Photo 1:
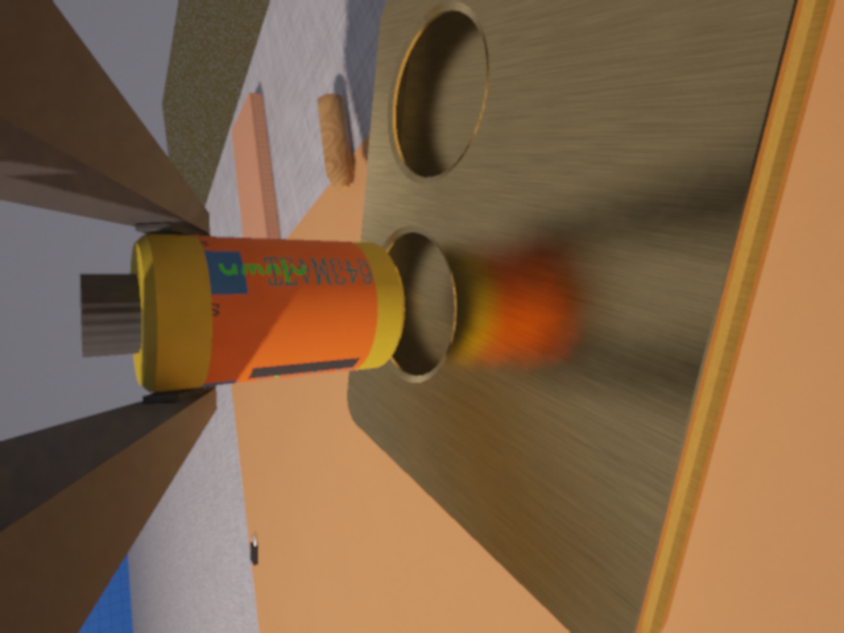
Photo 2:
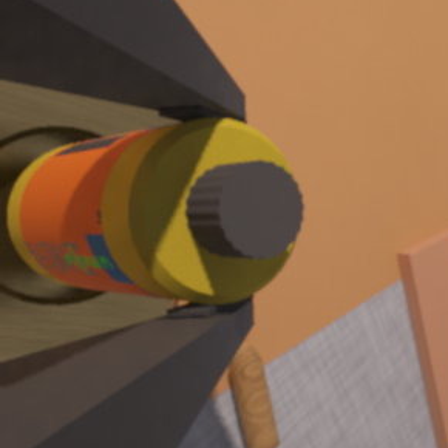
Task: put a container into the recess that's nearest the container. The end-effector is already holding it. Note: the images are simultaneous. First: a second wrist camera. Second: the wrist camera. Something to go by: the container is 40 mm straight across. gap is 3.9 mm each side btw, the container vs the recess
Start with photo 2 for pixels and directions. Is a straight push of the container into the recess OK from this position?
Yes. It's lined up and straight, so push it straight in.
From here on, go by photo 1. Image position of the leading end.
(374, 304)
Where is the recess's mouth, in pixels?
(407, 304)
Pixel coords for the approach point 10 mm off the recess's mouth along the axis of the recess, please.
(381, 305)
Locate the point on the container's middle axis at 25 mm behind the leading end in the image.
(300, 307)
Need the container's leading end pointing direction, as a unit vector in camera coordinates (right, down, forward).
[0.84, -0.03, 0.54]
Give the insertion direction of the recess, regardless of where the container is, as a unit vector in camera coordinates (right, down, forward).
[0.84, -0.03, 0.54]
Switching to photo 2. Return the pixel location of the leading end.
(90, 215)
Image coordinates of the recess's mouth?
(67, 215)
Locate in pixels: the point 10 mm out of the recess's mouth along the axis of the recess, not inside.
(82, 214)
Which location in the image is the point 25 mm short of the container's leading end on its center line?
(133, 213)
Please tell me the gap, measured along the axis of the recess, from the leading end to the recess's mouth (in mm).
11.8
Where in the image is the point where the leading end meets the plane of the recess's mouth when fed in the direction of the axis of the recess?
(73, 215)
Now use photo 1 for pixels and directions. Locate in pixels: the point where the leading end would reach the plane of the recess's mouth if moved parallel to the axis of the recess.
(405, 303)
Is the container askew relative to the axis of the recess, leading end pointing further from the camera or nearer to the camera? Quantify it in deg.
0 deg
